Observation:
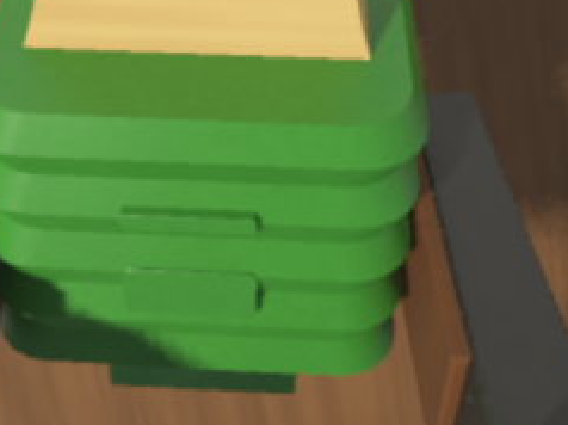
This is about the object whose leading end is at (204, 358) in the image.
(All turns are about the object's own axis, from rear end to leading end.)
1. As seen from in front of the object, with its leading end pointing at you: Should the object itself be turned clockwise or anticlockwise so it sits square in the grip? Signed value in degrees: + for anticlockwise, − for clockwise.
-4
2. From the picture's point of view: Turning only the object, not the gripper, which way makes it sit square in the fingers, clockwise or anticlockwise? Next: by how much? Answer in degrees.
anticlockwise, 4°
